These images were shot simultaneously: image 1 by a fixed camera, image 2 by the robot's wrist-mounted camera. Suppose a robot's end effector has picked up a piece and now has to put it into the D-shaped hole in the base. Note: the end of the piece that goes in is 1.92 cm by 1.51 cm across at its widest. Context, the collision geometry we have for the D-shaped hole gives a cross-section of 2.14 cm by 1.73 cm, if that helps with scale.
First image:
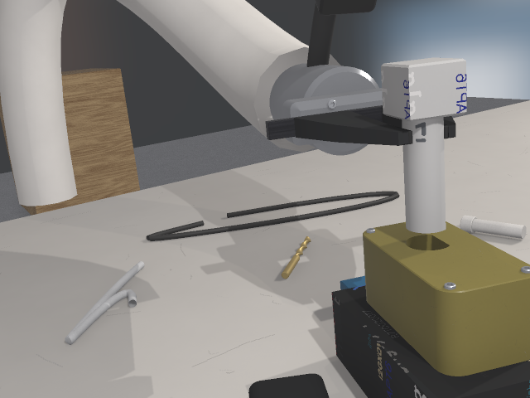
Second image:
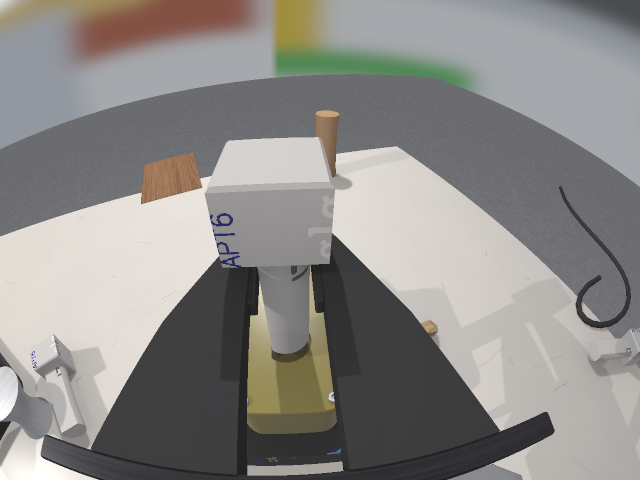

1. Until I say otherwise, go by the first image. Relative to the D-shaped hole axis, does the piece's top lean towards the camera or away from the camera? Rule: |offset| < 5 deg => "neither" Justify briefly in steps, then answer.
If it were straight, the piece would be seen about 71° from end-on
It's seen about 71° from end-on
Its top leans 71 - 71 = 0°
Answer: neither
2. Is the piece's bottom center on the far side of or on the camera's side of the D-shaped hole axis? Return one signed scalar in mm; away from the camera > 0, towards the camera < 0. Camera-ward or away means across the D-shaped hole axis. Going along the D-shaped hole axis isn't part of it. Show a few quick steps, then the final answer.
The first image: bottom at (426, 226), D-shaped hole at (428, 242)
The second image: bottom at (285, 333), D-shaped hole at (286, 340)
Let g be the gap along the axis, d the offset away from the first image's camera, and s the offset to the right in the first image
s ≈ -0.5 mm
In the first image it looks 7.5 mm out along the axis: 0.94 g + 0.35 d = 7.5
In the second image it looks 3.1 mm out along the axis: 0.5 g - 0.73 d + 0.46 s = 3.1
Solving: g = 7.7 mm, d = 0.7 mm
Answer: +0.7
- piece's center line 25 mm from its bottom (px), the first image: (425, 175)
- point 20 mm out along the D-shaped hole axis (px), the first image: (427, 202)
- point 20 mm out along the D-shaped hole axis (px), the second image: (283, 314)
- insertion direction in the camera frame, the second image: [-0.03, 0.77, 0.63]
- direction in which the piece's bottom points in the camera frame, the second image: [-0.03, 0.77, 0.64]
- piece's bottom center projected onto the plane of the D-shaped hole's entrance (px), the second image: (286, 342)
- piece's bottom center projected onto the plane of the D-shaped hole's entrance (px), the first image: (427, 241)
